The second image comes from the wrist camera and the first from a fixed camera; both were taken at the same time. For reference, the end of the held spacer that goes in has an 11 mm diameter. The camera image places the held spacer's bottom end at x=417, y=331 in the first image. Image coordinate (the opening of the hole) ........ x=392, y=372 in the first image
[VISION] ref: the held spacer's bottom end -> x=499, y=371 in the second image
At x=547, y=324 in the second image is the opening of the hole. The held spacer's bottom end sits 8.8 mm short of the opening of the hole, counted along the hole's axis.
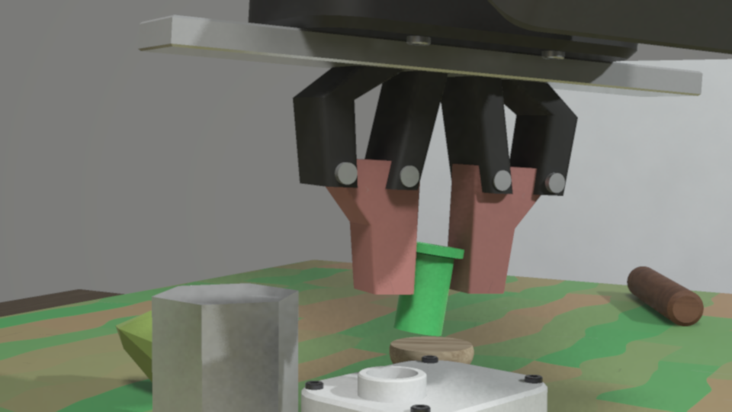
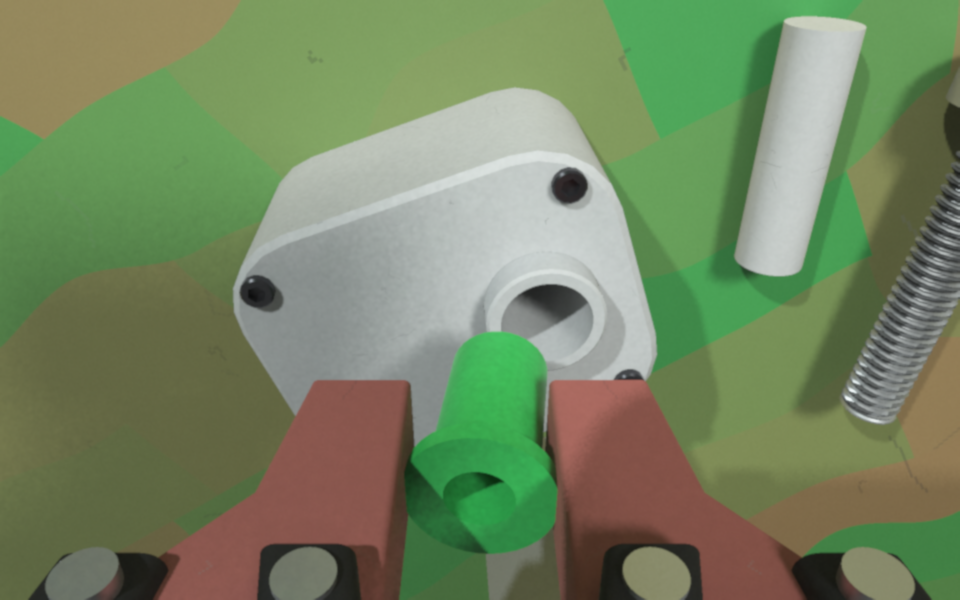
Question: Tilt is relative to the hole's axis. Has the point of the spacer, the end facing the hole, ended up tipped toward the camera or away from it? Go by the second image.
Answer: Away from it
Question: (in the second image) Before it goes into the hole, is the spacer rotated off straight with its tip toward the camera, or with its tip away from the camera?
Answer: It's rotated with its tip away from the camera.
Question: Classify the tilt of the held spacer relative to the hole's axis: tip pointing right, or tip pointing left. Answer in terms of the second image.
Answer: Right
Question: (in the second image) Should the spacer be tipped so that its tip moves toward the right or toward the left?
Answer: Its tip should move toward the left.
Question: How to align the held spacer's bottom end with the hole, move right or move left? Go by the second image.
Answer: Right
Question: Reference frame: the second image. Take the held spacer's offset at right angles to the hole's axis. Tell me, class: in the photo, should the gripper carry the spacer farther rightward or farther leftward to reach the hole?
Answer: It should carry it farther rightward.
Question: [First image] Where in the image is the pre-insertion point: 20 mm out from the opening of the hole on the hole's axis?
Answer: x=392, y=284
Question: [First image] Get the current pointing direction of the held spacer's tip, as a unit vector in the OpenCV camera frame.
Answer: [-0.16, 0.99, 0.00]
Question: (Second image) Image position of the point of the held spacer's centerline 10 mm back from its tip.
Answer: x=490, y=428
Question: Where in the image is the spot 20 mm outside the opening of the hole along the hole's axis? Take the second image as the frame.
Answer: x=573, y=431
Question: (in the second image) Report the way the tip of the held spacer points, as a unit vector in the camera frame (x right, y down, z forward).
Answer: [0.12, -0.51, 0.85]
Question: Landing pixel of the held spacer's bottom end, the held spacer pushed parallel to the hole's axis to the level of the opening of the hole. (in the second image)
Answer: x=494, y=328
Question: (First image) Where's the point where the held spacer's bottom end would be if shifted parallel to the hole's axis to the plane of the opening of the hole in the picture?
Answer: x=416, y=369
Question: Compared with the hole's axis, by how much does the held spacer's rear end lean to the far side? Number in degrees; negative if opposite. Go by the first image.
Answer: 4.9
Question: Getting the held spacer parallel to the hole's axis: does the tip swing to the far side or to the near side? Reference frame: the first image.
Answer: Far side
